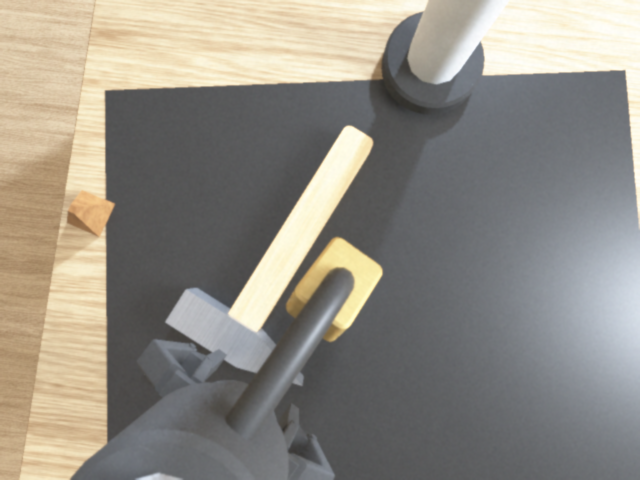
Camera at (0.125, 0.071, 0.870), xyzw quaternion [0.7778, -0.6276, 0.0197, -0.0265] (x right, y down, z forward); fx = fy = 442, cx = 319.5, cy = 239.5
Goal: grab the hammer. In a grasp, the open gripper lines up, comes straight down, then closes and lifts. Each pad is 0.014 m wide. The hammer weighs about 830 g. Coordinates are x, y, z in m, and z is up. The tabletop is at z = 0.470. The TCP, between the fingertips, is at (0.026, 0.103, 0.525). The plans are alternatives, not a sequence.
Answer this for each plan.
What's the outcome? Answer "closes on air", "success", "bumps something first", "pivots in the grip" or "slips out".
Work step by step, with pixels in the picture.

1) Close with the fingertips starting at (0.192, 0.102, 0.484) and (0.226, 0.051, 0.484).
Open fingertips: (302, 186) and (367, 161)
Their height above the table: 0.014 m
Way in: a finger hits the hammer at (365, 151).
Answer: bumps something first

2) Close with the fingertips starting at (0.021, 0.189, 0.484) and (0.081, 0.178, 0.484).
Open fingertips: (161, 358) and (189, 292)
Their height above the table: 0.014 m
Way in: a finger hits the hammer at (190, 296).
Answer: bumps something first
